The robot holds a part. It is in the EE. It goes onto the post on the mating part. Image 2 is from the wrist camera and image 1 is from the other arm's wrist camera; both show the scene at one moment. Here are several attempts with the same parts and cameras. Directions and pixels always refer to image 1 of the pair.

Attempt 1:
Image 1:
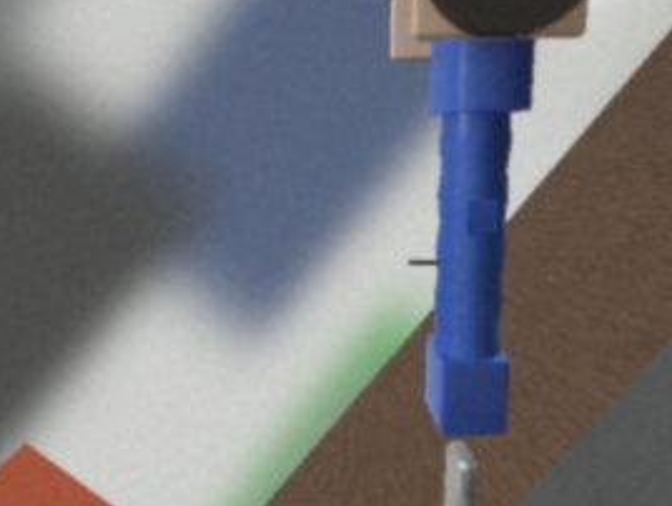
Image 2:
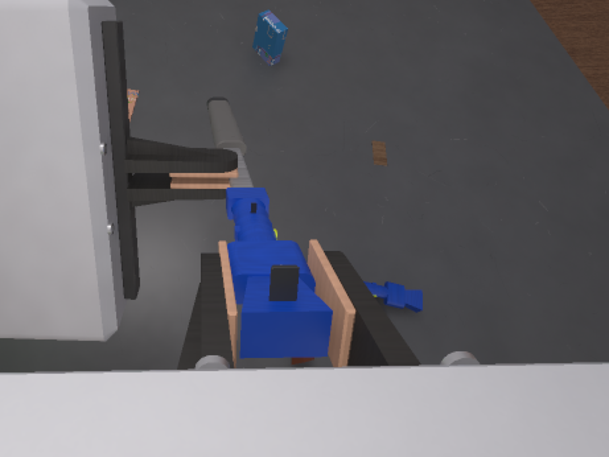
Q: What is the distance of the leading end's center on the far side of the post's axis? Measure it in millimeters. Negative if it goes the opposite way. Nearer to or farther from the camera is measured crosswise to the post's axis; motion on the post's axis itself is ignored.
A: 0

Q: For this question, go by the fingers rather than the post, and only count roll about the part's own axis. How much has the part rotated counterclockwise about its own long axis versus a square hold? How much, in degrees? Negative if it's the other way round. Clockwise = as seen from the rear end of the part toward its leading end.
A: 0

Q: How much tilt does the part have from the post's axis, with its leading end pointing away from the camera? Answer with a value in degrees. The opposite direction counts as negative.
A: 0

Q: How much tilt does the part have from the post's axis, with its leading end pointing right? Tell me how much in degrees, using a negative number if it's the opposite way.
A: 0

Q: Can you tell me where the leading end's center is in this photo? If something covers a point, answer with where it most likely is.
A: (462, 416)

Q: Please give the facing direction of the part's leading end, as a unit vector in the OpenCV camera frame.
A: [0.01, 0.96, 0.27]

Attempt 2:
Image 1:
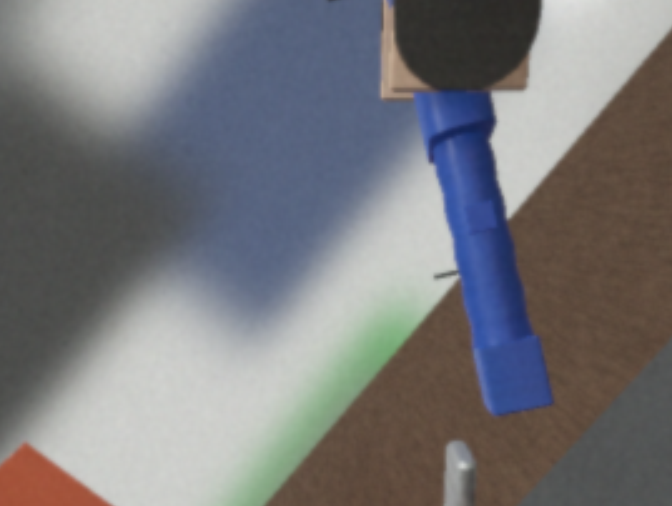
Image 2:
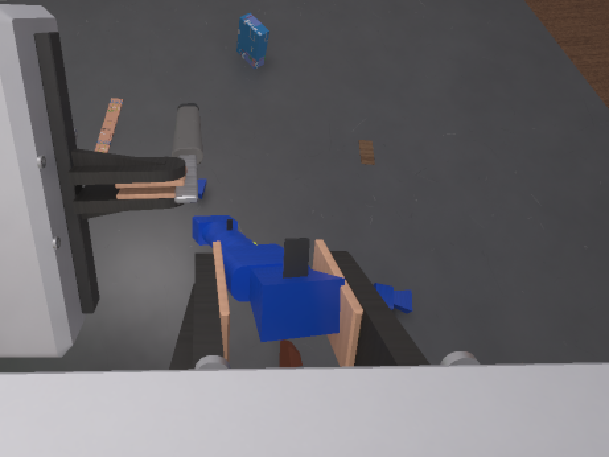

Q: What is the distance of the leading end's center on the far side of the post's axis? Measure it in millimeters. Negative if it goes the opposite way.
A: +10

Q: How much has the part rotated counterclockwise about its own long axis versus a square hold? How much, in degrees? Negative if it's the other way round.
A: -2

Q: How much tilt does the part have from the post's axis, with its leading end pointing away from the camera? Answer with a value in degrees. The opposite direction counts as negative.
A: -12

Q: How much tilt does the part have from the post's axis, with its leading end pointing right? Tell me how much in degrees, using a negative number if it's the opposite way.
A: +15

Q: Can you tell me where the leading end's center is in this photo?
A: (517, 405)

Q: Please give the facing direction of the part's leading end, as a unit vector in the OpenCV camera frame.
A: [0.22, 0.98, 0.01]

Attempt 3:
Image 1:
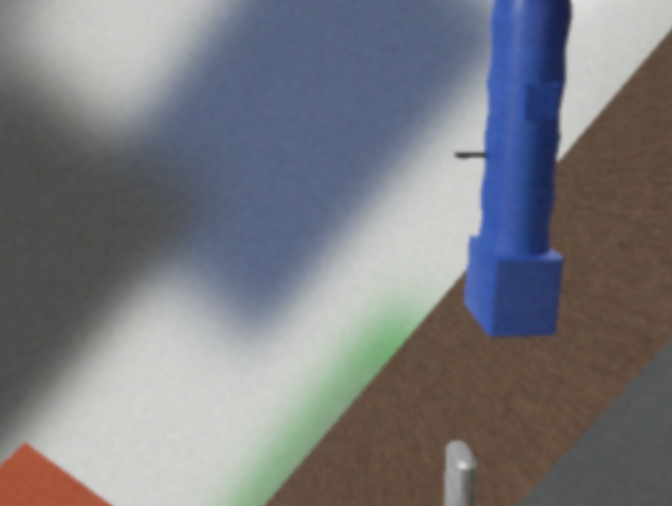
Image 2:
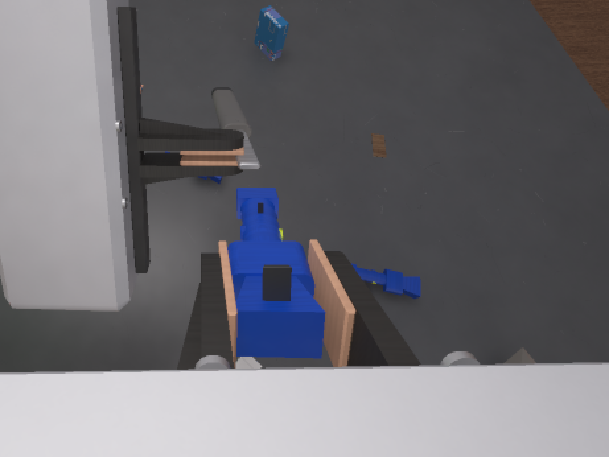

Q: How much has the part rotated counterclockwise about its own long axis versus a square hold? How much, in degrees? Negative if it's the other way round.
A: +2

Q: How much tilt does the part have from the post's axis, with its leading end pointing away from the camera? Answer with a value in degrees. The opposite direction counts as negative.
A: +5

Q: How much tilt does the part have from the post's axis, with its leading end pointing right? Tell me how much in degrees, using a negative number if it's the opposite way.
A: -1

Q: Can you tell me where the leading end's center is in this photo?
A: (507, 319)

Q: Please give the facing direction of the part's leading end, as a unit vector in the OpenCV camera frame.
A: [0.02, 0.94, 0.34]

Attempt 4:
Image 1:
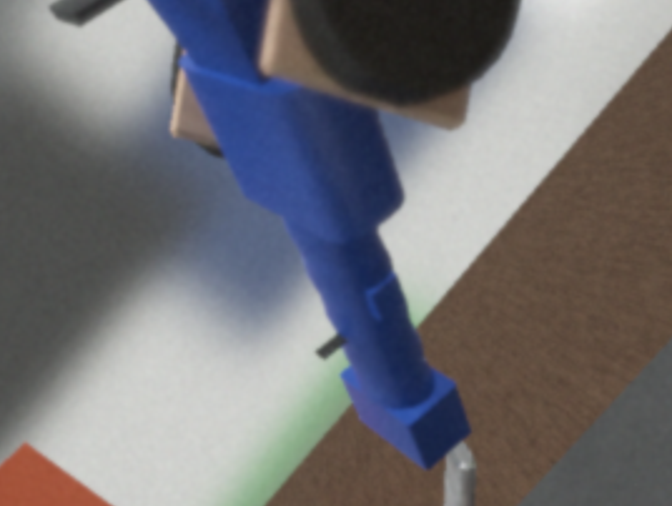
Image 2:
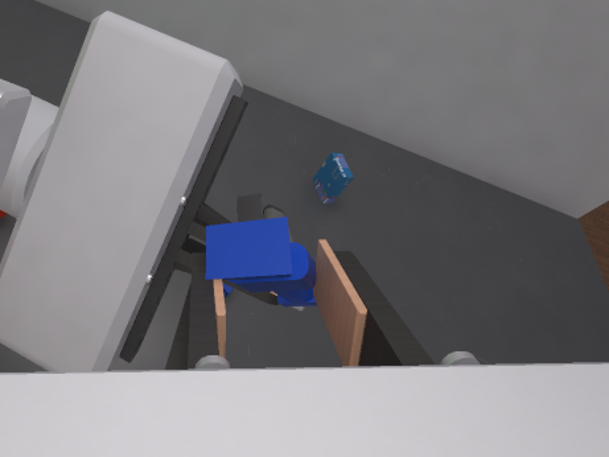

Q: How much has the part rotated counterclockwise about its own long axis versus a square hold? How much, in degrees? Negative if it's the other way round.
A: -2

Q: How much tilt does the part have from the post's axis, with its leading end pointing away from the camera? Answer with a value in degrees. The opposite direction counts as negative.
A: +31

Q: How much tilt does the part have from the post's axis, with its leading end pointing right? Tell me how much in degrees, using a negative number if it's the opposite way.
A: +15

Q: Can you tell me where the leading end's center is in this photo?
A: (414, 426)

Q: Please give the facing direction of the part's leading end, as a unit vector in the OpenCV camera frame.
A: [0.35, 0.68, 0.65]

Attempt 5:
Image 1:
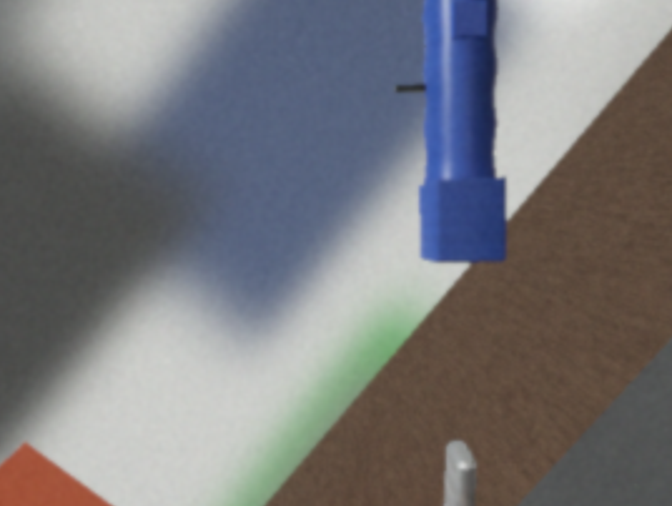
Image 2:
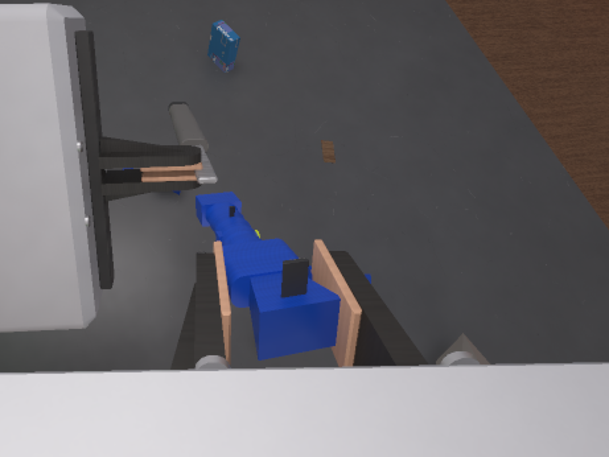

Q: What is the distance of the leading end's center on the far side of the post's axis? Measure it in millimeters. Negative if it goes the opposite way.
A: -2

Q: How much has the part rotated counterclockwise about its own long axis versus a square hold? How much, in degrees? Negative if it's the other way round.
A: 0

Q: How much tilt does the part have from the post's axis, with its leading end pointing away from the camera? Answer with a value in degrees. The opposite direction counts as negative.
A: -6

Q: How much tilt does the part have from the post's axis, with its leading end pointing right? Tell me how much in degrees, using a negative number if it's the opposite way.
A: +2

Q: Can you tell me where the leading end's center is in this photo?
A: (459, 260)

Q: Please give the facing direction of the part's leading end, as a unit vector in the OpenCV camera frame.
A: [0.03, 0.99, 0.16]

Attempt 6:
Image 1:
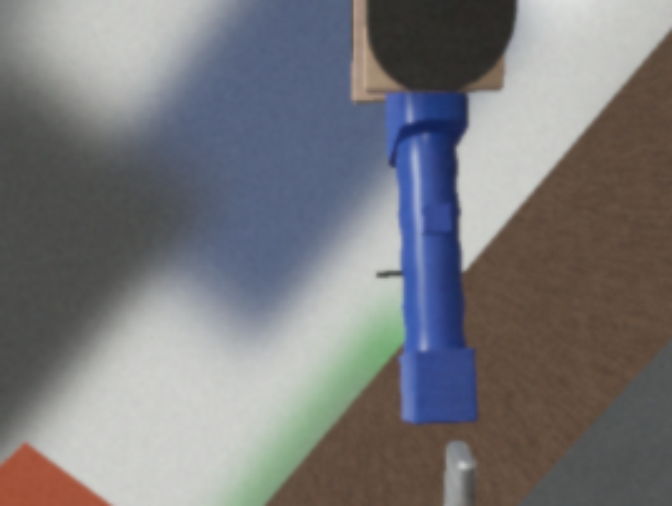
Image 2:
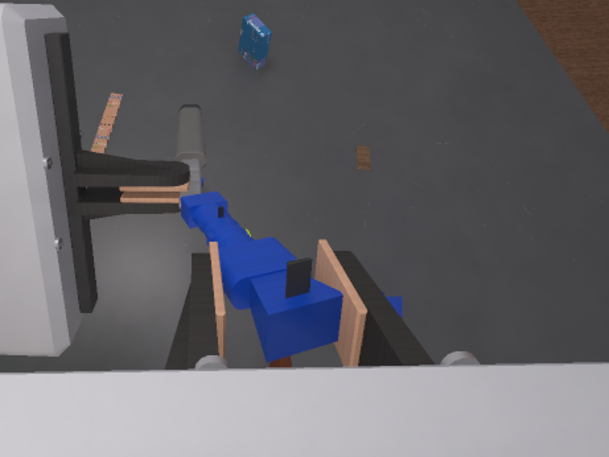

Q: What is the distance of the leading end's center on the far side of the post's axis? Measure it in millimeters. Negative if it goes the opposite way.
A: +3

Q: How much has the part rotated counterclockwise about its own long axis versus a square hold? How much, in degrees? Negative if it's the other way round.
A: +1

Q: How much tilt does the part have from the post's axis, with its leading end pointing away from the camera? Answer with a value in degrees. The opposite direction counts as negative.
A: -18

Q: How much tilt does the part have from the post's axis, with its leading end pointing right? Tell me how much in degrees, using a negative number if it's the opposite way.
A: +5

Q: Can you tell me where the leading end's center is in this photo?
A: (438, 421)

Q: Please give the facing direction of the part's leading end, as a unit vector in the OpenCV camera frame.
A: [0.04, 1.00, -0.05]
